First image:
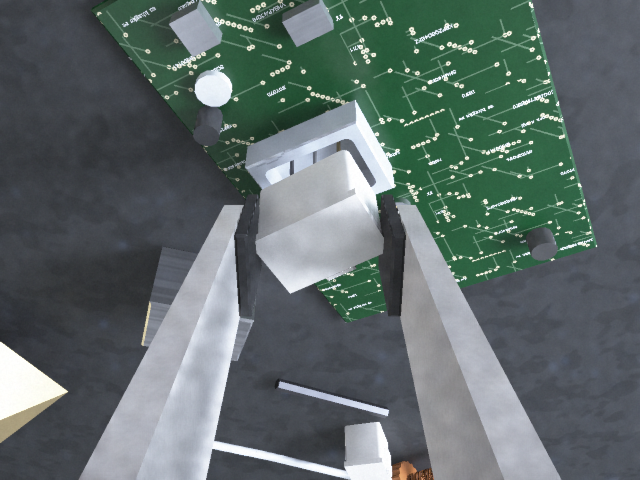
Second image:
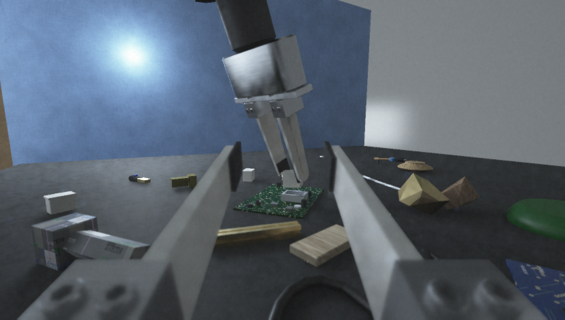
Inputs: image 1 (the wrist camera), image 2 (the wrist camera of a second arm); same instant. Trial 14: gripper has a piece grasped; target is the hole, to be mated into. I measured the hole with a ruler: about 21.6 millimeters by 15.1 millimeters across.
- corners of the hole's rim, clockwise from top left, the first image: (262, 172), (350, 136), (378, 184), (295, 216)
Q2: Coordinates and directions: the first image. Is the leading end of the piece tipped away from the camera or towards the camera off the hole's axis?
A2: away
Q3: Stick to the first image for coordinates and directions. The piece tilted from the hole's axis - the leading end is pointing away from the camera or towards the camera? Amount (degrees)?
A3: 7 degrees away
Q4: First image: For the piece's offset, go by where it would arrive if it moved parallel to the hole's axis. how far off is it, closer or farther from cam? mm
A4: closer, 3.5 mm
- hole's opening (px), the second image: (294, 192)
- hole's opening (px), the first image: (321, 178)
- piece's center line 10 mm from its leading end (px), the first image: (319, 223)
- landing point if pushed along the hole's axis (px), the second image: (293, 193)
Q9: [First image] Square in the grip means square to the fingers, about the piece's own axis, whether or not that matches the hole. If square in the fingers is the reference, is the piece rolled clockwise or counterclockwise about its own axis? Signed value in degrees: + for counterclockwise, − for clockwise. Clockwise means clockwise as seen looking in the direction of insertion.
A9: 29
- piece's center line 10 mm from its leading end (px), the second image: (292, 177)
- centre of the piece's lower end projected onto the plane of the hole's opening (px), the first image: (317, 166)
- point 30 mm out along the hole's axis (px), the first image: (322, 280)
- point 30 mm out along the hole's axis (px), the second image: (295, 167)
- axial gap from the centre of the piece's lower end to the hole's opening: 9.2 mm
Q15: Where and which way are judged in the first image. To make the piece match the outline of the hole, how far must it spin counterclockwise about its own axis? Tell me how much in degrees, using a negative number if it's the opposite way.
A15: -2
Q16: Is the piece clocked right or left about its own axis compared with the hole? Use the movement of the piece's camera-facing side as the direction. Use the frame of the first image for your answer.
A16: left
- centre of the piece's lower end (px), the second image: (293, 185)
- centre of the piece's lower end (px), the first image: (318, 194)
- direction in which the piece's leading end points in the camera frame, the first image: [-0.03, -0.63, 0.78]
